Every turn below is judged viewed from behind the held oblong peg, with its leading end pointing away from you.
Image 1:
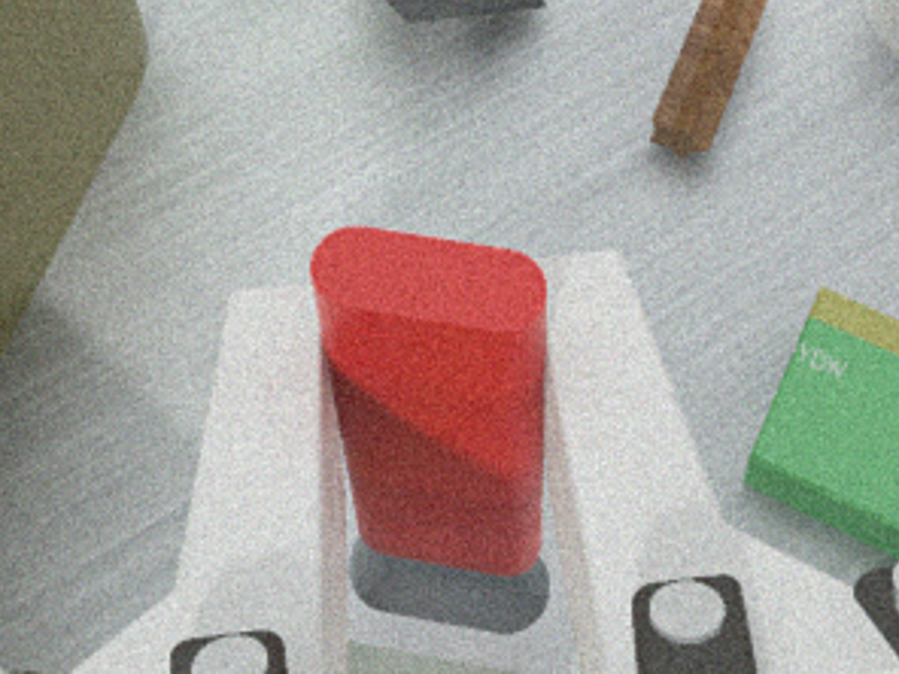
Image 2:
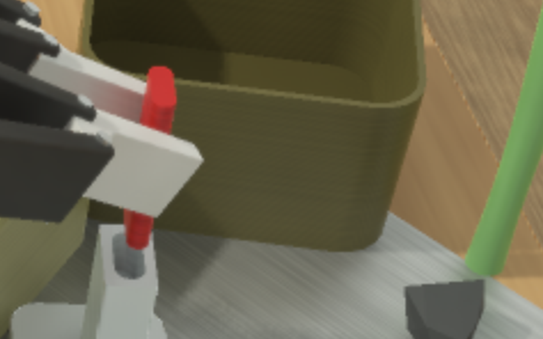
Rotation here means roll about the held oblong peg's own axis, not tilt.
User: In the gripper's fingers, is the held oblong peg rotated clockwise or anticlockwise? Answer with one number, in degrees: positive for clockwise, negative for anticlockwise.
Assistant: 16
